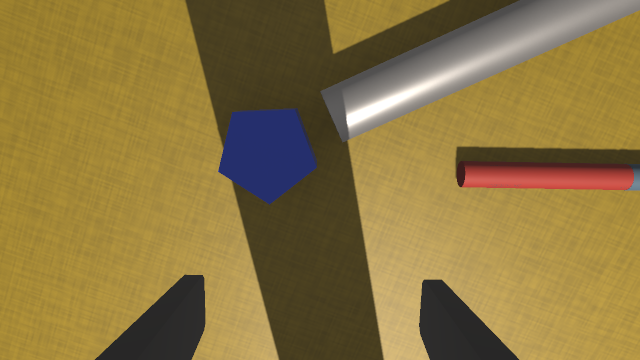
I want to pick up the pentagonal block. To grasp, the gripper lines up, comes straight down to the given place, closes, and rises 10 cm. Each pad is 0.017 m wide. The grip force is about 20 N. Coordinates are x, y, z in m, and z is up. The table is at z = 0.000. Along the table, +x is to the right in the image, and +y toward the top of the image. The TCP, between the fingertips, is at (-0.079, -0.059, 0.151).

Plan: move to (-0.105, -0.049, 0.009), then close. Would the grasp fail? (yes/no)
no

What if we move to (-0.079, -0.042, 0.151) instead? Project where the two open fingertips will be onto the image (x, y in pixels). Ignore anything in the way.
(201, 242) and (423, 246)

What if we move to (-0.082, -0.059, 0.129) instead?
(212, 269) and (395, 273)

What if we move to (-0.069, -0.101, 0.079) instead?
(269, 312) and (401, 314)

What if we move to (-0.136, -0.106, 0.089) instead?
(117, 334) and (256, 336)

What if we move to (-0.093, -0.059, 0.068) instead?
(219, 219) and (350, 222)

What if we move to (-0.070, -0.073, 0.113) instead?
(256, 287) and (419, 290)
